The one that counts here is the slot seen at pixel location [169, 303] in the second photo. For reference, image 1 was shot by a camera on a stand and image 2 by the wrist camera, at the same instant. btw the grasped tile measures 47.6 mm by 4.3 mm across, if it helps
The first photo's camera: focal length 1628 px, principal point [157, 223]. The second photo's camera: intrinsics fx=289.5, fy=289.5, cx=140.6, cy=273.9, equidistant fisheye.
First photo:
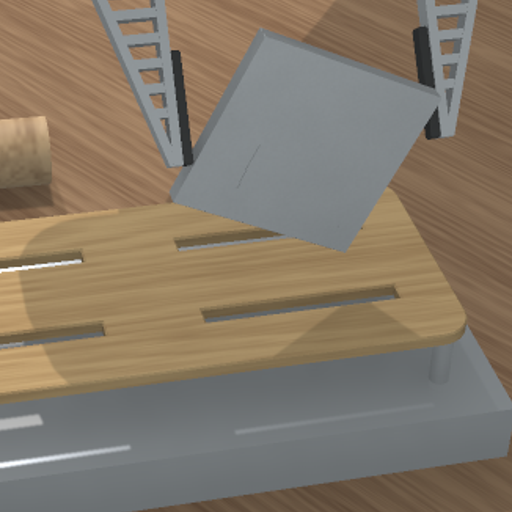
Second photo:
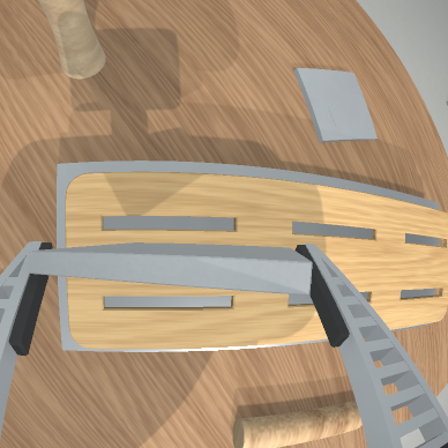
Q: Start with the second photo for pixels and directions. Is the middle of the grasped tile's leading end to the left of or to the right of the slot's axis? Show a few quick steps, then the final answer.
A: Leading end at [208, 251], slot at [169, 303]
Gap along the axis ≈ 18.3 mm
Pushed straight in, it lands at [196, 248]
Its miss has a component of 25.5 px right
Scale that way ≈ 2.77 px/mm
Offset = 25.5 / 2.77 = 9.2 mm
So: Right

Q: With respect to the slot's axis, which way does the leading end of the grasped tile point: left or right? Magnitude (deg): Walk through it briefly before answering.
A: Leading end at [208, 251]
30 mm back along its center line: [175, 259]
If it were straight, that would be at [243, 261]
The difference has a component of 64.9 px left
At about 5.0 px/mm, that's 64.9 / 5.0 = 13.0 mm
Its tail end leans asin(13.0 / 30) = 26° that way, so its leading end points right
So: Right, 26 degrees

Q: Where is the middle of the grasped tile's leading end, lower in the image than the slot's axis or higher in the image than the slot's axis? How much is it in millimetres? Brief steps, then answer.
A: Leading end at [208, 251], slot at [169, 303]
Gap along the axis ≈ 18.3 mm
Pushed straight in, it lands at [196, 248]
Its miss has a component of 54.8 px toward the top of the picture
Scale that way ≈ 2.78 px/mm
Offset = 54.8 / 2.78 = 19.7 mm
So: Higher, 19.7 mm
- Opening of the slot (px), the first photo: [269, 233]
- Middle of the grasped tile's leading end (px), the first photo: [258, 223]
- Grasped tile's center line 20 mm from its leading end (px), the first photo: [298, 155]
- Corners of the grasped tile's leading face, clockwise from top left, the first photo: [168, 192], [339, 242], [345, 253], [172, 202]
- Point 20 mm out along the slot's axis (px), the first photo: [274, 167]
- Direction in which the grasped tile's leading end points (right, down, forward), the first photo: [-0.43, 0.78, 0.45]
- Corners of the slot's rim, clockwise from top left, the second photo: [103, 296], [233, 295], [233, 308], [103, 309]
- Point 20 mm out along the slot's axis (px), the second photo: [176, 318]
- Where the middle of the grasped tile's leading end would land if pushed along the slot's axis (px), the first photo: [254, 284]

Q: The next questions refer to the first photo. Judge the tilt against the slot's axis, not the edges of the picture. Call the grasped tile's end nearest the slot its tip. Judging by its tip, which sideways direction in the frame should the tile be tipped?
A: Right

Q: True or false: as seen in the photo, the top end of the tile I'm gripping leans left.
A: False

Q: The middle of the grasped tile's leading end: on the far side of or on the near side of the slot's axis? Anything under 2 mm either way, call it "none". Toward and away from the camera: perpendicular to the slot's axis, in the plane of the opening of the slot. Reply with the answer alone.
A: Near side
